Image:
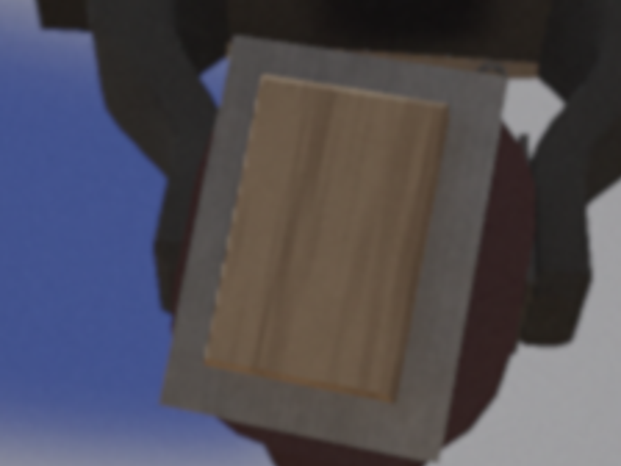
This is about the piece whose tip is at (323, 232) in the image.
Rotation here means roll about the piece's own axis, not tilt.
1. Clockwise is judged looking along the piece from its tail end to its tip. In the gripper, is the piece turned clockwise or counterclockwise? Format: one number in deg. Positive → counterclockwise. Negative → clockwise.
7
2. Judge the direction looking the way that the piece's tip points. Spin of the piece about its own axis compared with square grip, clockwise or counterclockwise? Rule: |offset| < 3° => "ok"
Counterclockwise
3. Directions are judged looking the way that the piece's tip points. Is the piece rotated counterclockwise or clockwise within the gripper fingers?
Counterclockwise
